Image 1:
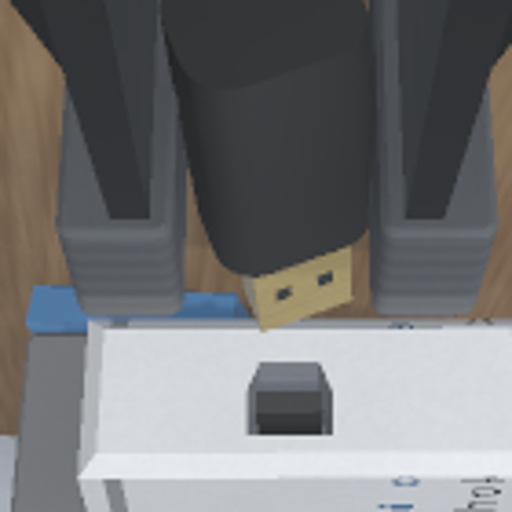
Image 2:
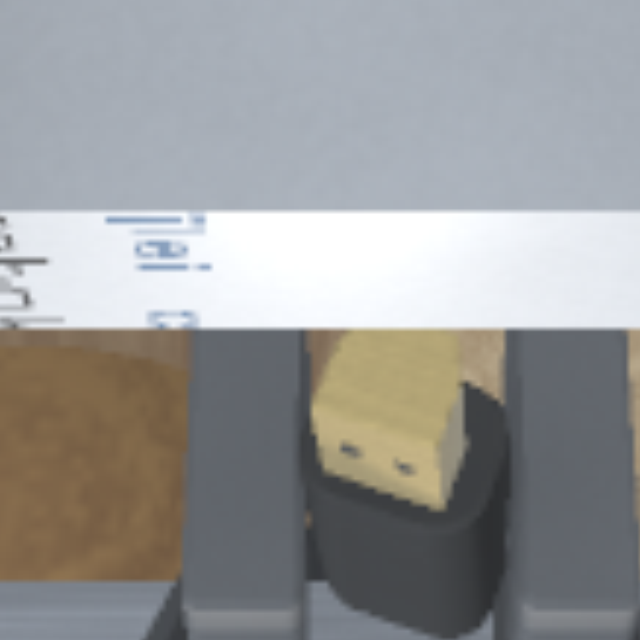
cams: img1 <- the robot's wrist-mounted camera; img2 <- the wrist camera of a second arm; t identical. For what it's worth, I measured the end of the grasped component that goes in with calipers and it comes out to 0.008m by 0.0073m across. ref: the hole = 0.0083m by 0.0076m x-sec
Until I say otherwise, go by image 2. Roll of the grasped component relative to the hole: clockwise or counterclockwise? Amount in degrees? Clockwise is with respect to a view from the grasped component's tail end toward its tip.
20 deg counterclockwise
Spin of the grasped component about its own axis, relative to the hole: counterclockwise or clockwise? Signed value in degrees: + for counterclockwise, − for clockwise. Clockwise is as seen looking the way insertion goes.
20
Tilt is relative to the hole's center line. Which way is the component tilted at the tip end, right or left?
Left
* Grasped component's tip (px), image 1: (291,281)
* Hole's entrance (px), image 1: (289,398)
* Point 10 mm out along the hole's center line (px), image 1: (290,354)
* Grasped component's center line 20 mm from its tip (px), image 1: (278,155)
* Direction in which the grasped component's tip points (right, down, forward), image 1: [0.05, 0.53, 0.85]
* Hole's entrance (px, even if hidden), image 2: (399,205)
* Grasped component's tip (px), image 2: (394,372)
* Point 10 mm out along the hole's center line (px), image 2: (397,280)
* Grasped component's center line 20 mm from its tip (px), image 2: (407,479)
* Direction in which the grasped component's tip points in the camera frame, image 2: [-0.06, -0.47, -0.88]
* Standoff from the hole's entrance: 24.3 mm
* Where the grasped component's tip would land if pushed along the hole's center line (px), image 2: (398,206)
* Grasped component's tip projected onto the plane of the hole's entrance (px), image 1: (289,398)
